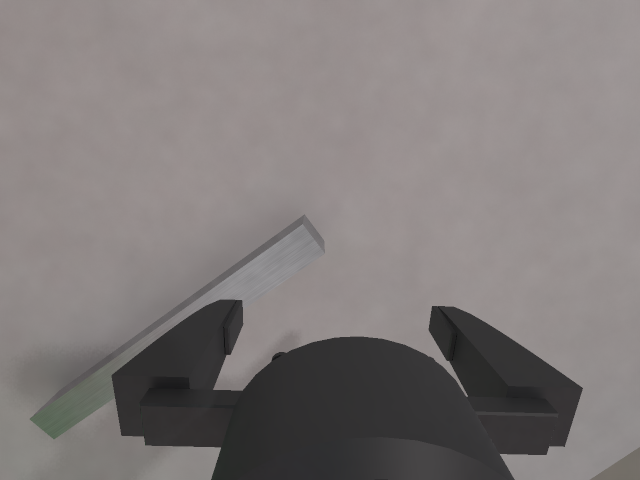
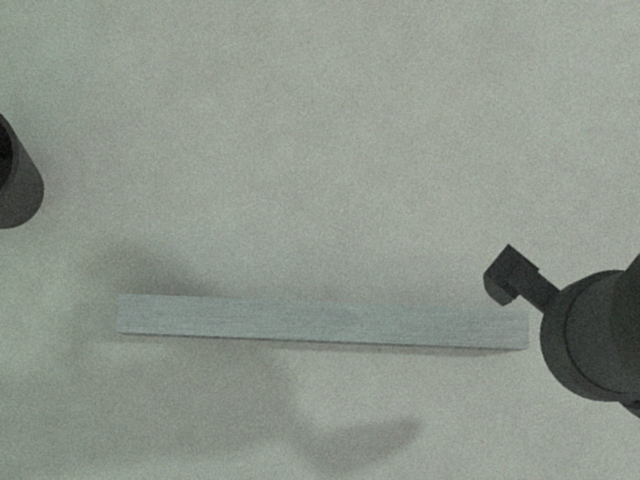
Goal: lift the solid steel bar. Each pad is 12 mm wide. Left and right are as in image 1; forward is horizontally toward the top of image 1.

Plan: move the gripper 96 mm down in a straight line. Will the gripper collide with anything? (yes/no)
yes
